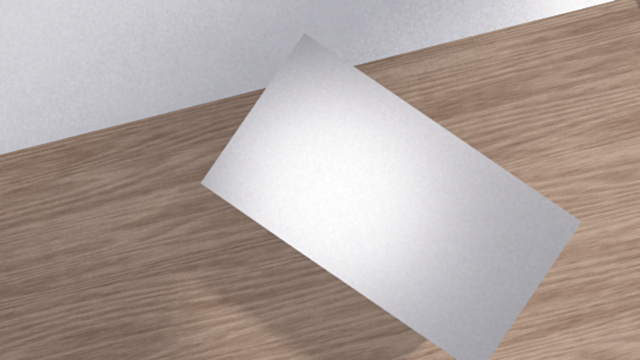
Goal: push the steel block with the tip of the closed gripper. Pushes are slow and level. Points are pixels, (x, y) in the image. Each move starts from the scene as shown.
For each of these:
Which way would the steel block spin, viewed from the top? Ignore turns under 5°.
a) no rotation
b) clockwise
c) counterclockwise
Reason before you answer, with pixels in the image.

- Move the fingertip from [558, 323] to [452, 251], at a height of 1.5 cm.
Center of mass: [381, 200]
The line of the push goes through the center of mass.
That leaves almost no lever to turn it.
Answer: a

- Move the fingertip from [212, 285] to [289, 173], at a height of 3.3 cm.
Center of mass: [381, 200]
Looking along the push, its line passes 3.6 cm left of the center of mass.
Pushing on the left turns it clockwise.
Answer: b

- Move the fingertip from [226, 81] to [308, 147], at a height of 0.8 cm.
Center of mass: [381, 200]
Looking along the push, its line passes 0.1 cm right of the center of mass.
That leaves almost no lever to turn it.
Answer: a
